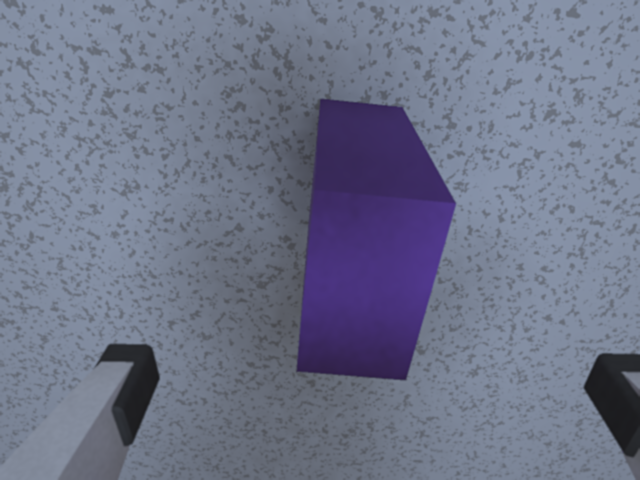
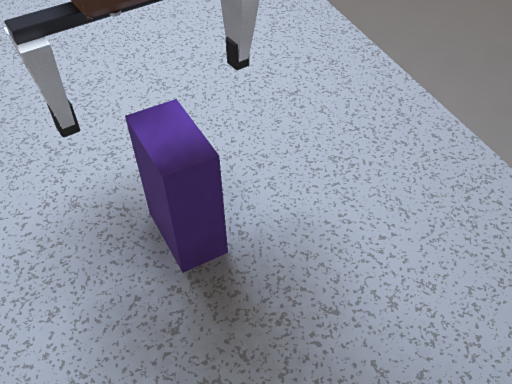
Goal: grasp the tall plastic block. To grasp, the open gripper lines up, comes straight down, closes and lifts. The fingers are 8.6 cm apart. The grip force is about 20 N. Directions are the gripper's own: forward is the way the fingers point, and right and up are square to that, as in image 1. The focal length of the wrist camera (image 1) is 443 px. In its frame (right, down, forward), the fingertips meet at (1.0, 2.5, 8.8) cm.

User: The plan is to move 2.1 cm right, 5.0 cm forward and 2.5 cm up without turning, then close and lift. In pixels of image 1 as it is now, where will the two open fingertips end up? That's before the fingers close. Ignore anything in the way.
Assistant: (280, 157) and (603, 162)

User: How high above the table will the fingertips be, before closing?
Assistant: 5.8 cm

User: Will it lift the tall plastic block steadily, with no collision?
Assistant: Yes.
